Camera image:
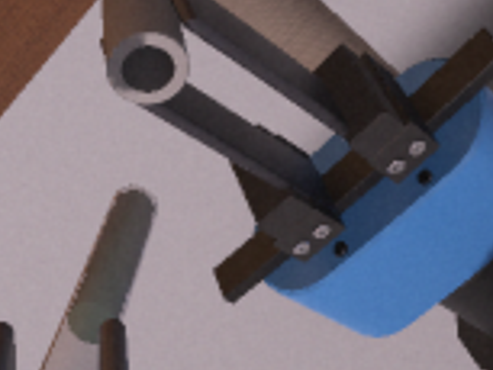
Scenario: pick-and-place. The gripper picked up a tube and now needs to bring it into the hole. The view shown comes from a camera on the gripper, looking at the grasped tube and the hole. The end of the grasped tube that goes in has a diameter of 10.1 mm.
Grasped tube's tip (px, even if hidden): (135, 204)
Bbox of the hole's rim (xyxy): [121, 45, 175, 92]
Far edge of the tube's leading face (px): (136, 223)
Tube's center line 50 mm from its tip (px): (87, 333)
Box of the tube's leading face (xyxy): [114, 185, 156, 223]
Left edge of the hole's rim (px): (121, 72)
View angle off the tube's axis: 28 degrees
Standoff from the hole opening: 28 mm
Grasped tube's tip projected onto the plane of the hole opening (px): (129, 131)
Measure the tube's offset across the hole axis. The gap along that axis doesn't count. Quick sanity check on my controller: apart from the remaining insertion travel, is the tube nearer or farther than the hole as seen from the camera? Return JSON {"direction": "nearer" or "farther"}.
{"direction": "farther"}
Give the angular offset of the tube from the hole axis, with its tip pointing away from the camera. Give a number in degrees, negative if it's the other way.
13
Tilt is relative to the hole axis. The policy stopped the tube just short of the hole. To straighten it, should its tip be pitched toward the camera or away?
Its tip should be pitched toward the camera.
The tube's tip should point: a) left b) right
a
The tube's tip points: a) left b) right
b
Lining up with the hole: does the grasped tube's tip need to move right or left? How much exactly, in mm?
Right, 6 mm
